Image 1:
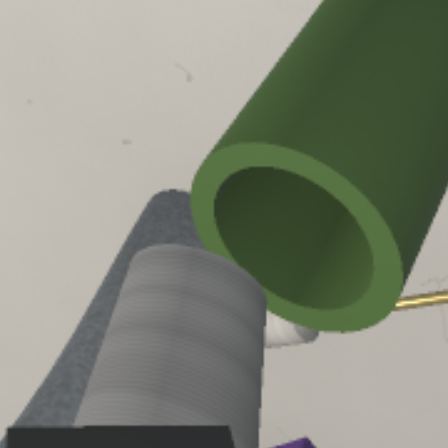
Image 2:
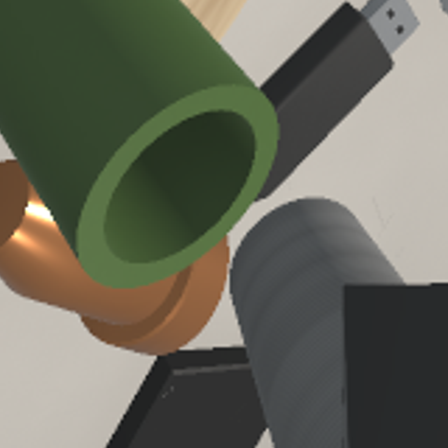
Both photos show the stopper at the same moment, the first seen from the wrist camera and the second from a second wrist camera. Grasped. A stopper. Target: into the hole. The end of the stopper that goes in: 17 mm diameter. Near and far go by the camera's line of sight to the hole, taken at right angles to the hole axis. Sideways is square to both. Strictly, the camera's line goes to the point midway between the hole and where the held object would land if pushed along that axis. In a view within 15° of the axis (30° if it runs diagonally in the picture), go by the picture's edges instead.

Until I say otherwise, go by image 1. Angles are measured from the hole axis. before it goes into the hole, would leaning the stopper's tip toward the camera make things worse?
yes

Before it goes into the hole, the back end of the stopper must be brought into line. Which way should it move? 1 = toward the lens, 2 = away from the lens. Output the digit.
1

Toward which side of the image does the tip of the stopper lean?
Left

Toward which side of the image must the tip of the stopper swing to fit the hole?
Right

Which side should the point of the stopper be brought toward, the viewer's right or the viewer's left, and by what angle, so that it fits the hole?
The viewer's right, 18.4°

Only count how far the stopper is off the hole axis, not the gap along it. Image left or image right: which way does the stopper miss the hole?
Image left
